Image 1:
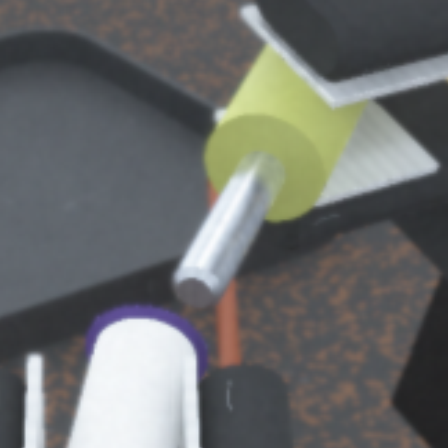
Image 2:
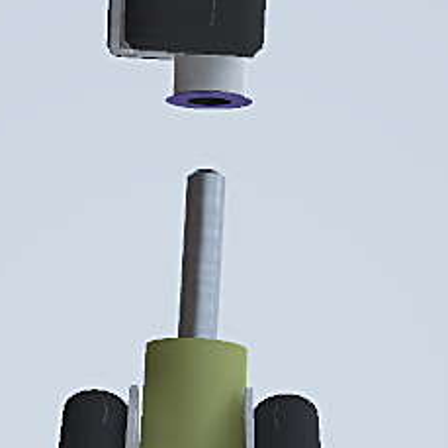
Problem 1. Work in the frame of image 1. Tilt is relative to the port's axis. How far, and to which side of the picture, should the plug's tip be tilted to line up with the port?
11° to the right
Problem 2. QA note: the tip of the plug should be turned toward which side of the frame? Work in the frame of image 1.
Right
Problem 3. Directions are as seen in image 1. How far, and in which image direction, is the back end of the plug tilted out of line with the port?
11° to the right
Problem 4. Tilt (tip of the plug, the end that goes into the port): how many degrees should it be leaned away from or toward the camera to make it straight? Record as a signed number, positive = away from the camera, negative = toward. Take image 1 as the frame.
2°
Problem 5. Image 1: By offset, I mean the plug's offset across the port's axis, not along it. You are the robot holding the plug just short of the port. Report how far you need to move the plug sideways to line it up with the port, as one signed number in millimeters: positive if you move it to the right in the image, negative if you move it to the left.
-2.5 mm
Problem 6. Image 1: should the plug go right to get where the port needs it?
no
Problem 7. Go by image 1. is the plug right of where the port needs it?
yes
